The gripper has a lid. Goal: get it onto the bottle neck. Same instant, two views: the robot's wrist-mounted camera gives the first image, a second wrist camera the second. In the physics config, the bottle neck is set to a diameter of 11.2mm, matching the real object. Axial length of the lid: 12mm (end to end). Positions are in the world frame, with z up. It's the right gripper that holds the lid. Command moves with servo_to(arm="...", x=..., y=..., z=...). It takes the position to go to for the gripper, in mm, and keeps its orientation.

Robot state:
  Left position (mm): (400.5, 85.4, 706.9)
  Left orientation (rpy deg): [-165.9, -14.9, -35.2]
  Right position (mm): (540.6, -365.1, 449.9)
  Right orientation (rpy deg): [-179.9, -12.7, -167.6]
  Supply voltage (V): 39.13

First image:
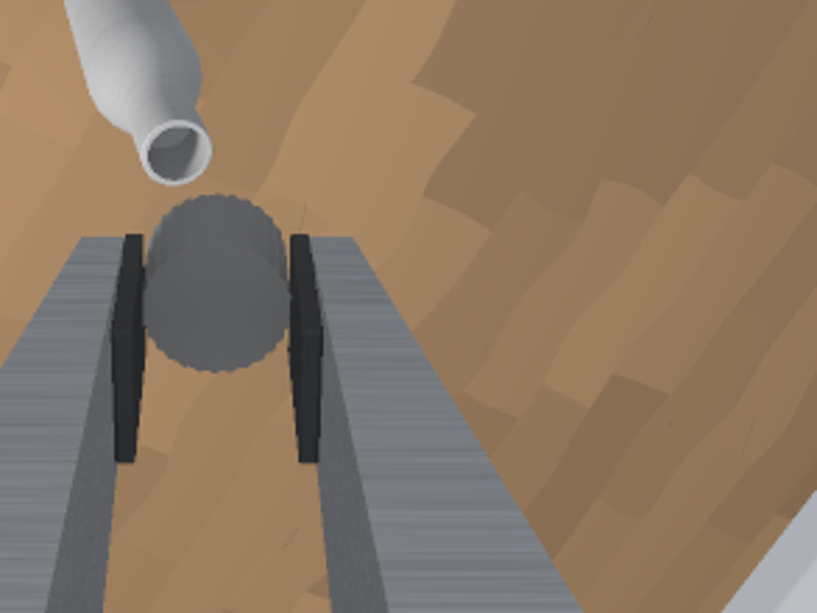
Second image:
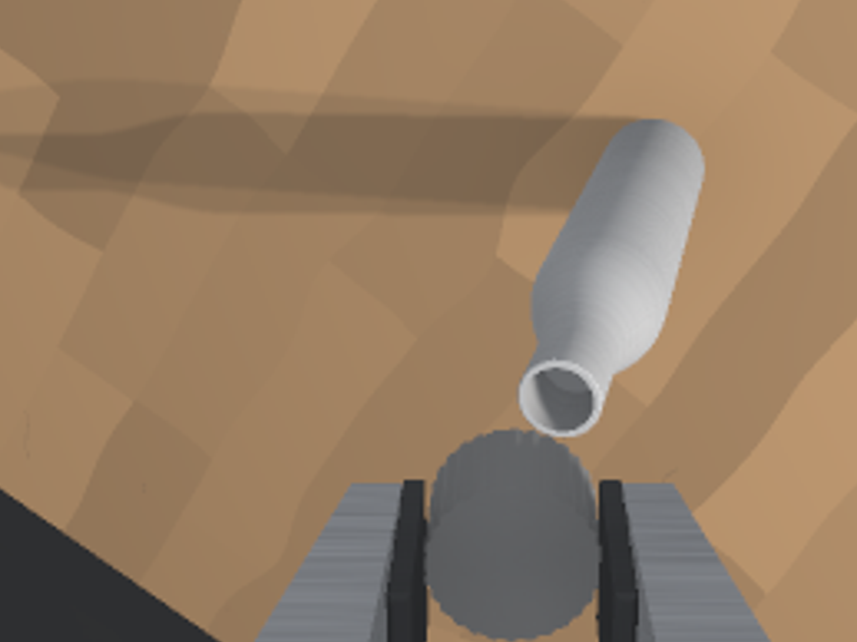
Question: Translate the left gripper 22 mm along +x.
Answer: servo_to(arm="left", x=422.5, y=85.4, z=706.9)
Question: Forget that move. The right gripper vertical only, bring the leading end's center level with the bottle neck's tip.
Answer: servo_to(arm="right", x=540.6, y=-365.1, z=422.8)
